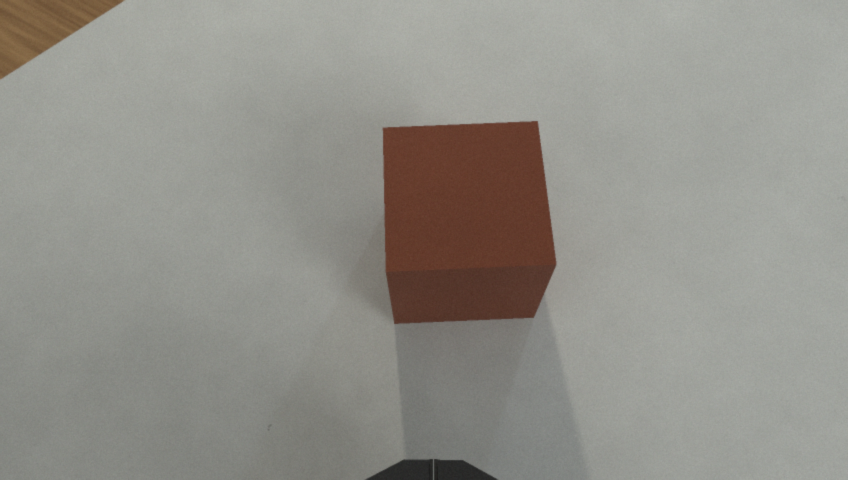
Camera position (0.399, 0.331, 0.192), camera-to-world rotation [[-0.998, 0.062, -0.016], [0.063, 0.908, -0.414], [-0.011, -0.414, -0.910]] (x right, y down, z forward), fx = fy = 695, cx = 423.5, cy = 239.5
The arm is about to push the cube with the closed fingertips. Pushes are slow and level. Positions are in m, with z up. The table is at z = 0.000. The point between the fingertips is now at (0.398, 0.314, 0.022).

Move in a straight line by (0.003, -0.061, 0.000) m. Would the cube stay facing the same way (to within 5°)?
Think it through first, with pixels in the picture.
The push goes from (433, 473) to (406, 237).
In the picture, it goes mostly up.
The center of mass is at (462, 227).
The push's line passes left of the center of mass.
Pushing up, left of the center of mass, turns it clockwise.
Answer: No.
